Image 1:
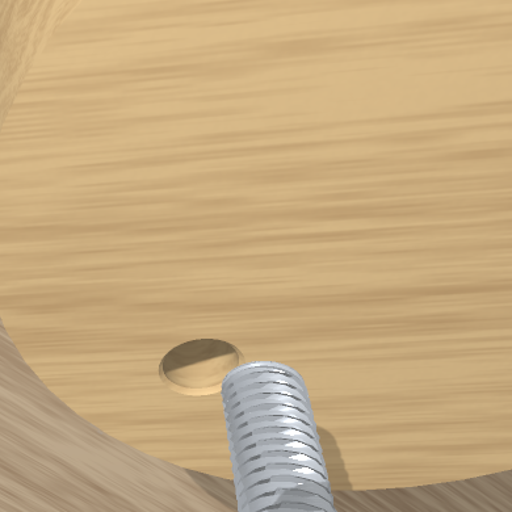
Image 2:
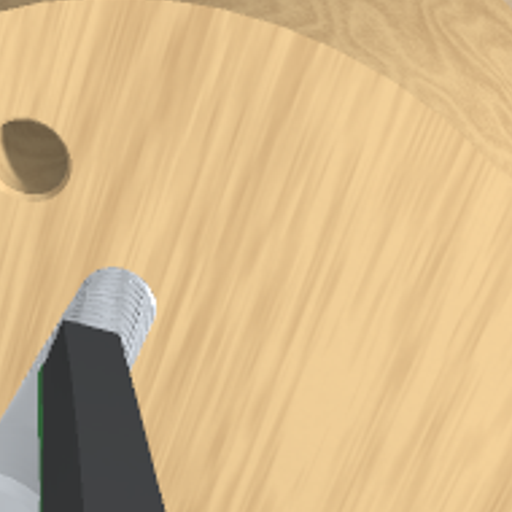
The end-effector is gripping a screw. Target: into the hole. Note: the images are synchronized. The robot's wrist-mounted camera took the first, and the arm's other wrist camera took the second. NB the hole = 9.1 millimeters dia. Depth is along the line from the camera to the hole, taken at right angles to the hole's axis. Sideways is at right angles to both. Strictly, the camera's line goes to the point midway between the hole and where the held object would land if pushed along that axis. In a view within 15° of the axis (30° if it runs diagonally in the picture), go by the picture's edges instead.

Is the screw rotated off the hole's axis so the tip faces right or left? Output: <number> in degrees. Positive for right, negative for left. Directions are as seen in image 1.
6.6

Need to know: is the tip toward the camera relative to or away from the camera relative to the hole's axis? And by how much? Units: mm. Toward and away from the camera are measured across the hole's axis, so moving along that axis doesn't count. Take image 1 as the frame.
14.6 mm toward

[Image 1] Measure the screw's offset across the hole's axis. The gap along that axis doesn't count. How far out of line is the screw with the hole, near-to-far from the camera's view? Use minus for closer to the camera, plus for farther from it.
-14.6 mm
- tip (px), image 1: (262,385)
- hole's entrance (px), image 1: (201,367)
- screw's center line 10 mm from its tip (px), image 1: (279,473)
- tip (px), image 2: (117,302)
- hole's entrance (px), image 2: (26,159)
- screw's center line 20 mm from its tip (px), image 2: (64,401)
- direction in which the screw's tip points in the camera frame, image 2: [0.31, -0.28, 0.91]
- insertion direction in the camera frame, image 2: [0.34, -0.38, 0.86]
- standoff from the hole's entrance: 15.9 mm
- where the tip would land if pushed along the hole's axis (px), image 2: (156,224)
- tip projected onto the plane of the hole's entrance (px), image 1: (223,273)
